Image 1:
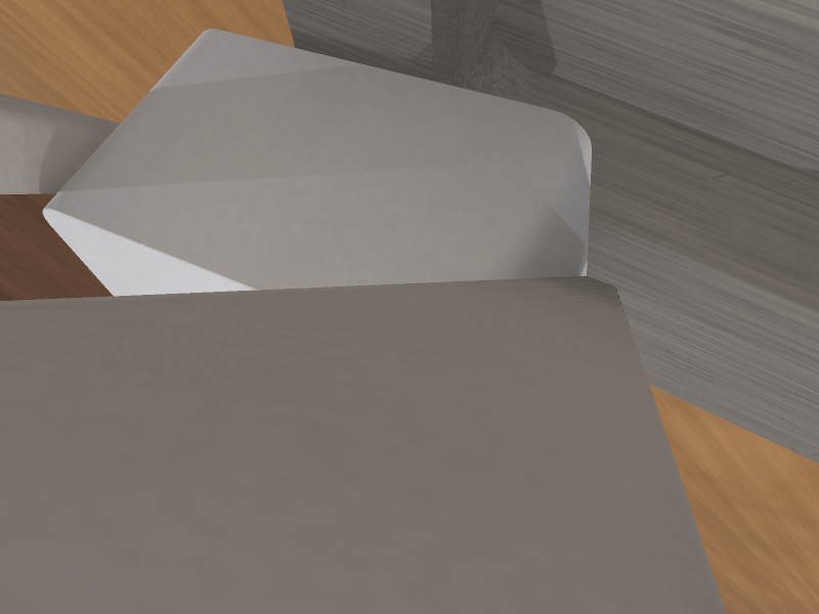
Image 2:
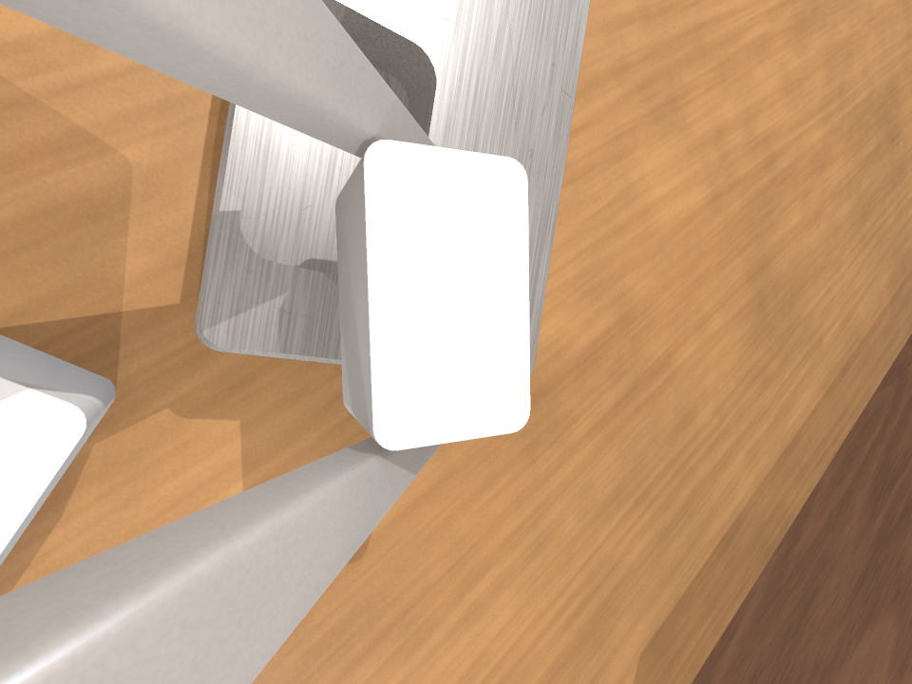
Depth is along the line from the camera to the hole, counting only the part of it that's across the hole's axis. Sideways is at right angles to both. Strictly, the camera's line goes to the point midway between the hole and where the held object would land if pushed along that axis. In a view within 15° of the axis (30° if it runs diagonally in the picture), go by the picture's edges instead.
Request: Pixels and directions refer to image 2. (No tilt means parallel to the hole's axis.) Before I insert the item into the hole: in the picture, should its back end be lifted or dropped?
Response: Dropped

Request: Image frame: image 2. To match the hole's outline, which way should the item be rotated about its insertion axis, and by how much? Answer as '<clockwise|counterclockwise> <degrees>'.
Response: clockwise 11

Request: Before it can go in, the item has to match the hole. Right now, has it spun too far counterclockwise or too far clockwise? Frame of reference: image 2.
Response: counterclockwise

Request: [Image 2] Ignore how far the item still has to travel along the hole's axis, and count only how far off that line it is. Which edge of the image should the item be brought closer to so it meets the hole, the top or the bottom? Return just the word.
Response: top

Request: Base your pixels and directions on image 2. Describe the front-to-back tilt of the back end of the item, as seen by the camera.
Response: Leaning toward the camera

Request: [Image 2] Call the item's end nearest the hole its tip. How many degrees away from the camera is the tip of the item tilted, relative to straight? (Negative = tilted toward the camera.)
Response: 5°

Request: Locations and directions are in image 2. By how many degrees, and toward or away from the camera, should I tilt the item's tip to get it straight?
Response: 5 degrees, toward the camera.
